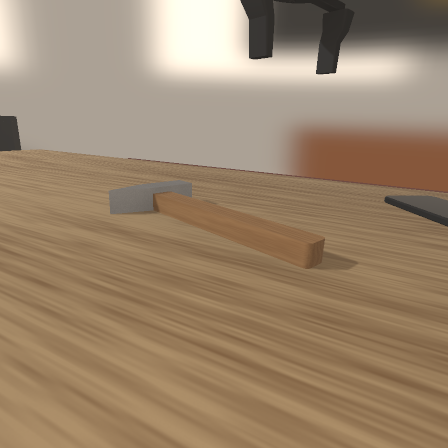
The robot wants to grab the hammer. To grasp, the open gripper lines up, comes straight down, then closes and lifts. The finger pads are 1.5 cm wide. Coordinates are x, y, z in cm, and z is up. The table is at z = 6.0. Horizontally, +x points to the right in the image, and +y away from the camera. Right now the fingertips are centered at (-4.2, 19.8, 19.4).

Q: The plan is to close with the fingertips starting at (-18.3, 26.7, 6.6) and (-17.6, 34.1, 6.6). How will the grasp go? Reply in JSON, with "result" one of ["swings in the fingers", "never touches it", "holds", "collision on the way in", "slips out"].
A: {"result": "holds"}
